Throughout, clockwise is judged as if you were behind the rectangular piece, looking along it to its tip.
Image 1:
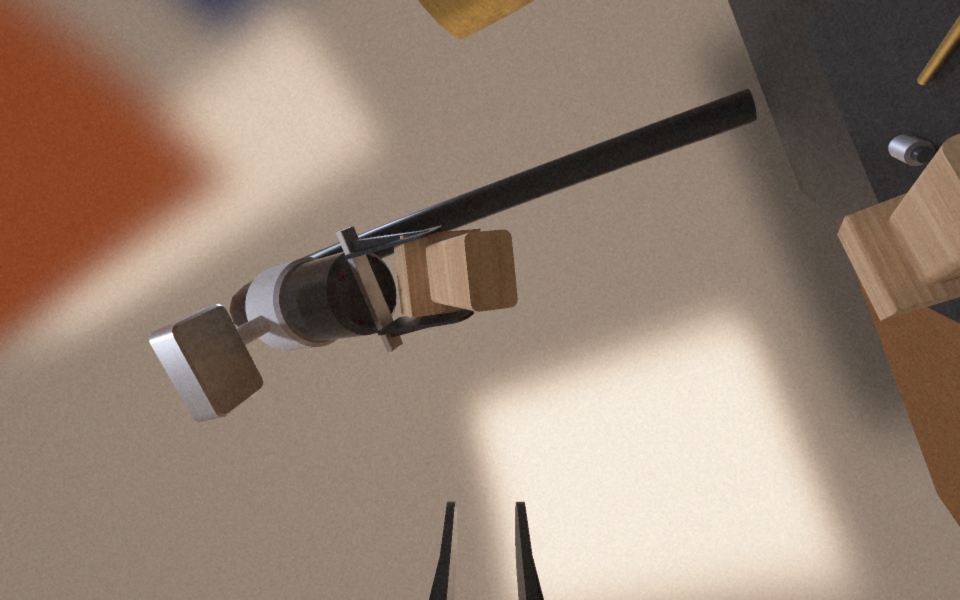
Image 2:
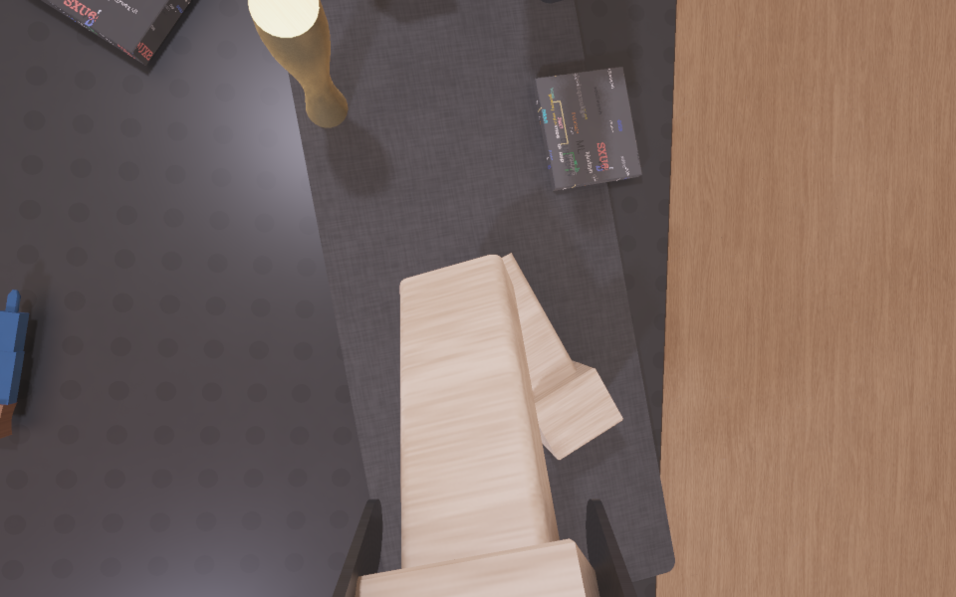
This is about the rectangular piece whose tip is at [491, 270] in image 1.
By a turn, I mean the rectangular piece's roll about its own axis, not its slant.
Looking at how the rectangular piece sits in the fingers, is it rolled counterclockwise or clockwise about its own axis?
counterclockwise
